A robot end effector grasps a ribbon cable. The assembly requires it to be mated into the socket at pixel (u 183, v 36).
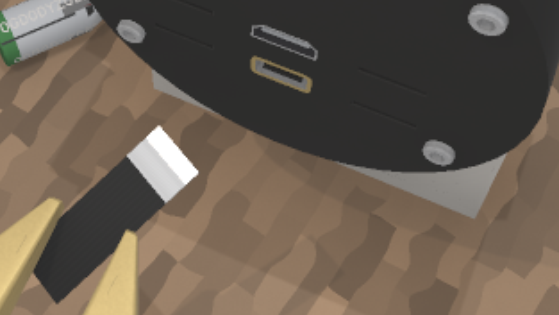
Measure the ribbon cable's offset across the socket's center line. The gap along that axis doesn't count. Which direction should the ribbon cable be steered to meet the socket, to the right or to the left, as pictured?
It should be steered to the left.
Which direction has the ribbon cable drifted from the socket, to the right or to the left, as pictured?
It has drifted to the right.
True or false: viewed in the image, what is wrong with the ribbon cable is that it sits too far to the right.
True
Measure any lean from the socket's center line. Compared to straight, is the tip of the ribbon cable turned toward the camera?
Yes
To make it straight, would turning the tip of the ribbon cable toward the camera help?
No
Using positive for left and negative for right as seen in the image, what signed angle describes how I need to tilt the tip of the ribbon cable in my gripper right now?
19°
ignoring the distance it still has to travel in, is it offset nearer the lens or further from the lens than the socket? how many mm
further from the lens, 4 mm
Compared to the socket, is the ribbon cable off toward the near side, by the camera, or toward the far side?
Toward the far side, 4 mm.
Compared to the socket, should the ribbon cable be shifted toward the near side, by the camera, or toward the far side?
Toward the near side, 4 mm.
